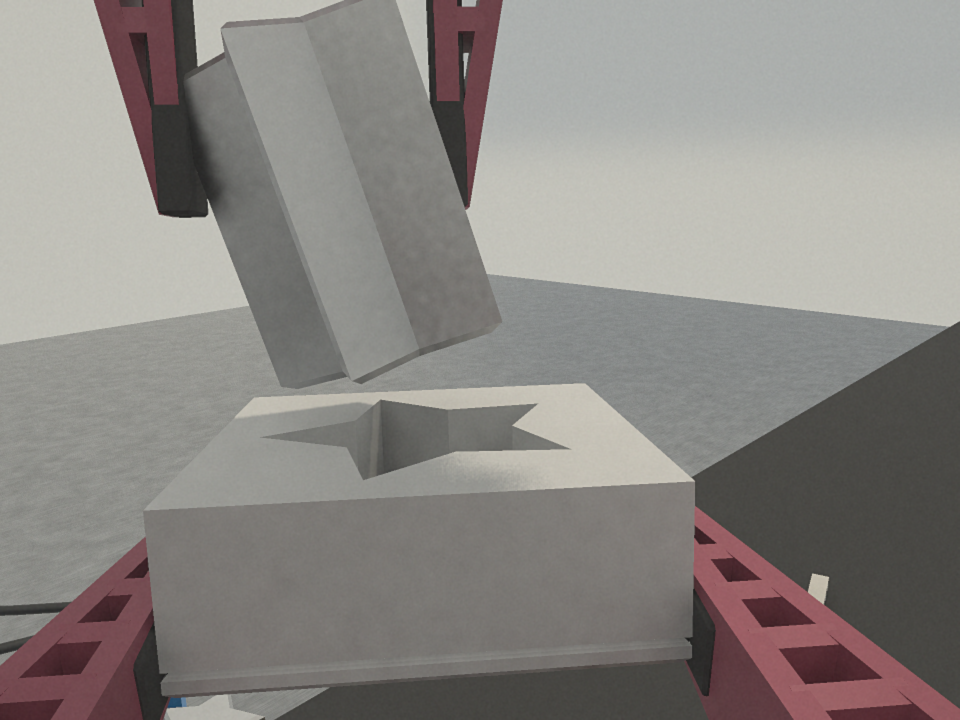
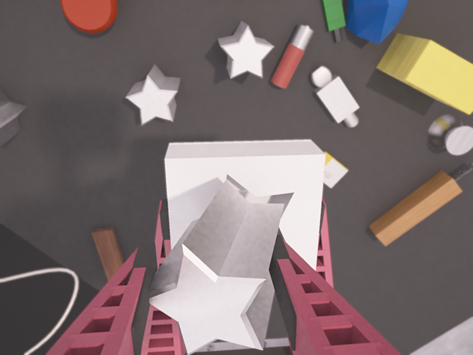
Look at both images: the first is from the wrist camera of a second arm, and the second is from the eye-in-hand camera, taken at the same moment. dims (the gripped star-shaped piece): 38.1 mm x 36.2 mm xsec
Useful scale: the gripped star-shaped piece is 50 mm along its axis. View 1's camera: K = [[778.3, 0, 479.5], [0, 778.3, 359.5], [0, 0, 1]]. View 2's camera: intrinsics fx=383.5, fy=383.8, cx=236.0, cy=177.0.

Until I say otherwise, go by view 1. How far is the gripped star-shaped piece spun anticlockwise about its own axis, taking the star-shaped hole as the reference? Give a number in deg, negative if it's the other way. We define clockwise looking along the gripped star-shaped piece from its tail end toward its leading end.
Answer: -1
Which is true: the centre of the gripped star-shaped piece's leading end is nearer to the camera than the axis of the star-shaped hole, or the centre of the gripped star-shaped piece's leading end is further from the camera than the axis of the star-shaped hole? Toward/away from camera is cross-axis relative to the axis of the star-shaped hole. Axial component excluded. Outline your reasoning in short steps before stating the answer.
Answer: View 1: leading end at (402,353), star-shaped hole at (423,429)
View 2: leading end at (241,225), star-shaped hole at (245,225)
Let g be the gap along the axis, d the offset away from view 1's camera, and s the offset to the right in view 1
s ≈ -2.9 mm
In view 1 it looks 12.3 mm out along the axis: 0.97 g + 0.25 d = 12.3
In view 2 it looks -0.4 mm out along the axis: 0.48 g - 0.86 d + 0.17 s = -0.4
Solving: g = 11.1 mm, d = 6.1 mm
Answer: further
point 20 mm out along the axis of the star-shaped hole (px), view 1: (418,300)
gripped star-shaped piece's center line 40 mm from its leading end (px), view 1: (313,106)
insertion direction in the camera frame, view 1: [0.03, 0.99, 0.16]
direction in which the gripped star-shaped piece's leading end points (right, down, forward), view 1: [0.32, 0.93, 0.17]
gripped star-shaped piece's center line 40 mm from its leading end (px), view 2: (214,287)
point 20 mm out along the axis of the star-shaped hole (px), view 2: (251,250)
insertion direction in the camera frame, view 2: [-0.08, -0.36, 0.93]
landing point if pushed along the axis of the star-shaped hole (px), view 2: (239,213)
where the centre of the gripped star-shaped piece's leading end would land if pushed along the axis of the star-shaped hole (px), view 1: (405,421)
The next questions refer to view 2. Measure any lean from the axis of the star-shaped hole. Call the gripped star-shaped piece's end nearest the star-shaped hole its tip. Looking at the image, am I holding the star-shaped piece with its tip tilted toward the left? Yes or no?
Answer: No
